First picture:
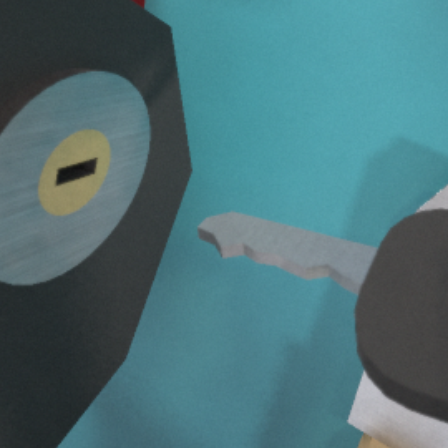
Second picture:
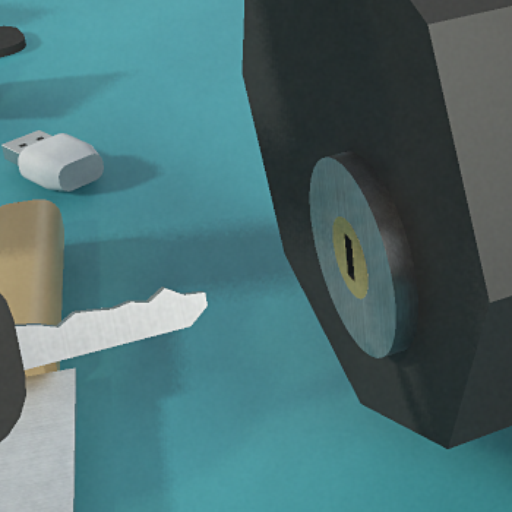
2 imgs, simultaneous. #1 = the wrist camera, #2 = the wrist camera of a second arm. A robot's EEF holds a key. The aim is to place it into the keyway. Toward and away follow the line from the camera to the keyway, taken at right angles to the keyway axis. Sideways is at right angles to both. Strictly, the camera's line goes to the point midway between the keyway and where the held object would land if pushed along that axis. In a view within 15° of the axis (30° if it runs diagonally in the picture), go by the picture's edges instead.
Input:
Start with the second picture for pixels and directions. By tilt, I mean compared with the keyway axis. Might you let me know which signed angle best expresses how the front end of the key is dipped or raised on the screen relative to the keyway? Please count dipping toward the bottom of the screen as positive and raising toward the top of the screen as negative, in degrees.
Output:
+2.0°
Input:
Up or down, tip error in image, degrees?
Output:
Down 2.0°
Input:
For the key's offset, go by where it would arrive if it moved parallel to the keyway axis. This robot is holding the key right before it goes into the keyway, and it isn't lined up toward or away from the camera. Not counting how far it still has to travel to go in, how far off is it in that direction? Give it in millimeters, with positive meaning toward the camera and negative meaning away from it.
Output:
-6.1 mm
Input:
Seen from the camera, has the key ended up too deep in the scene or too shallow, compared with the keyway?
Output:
Too deep
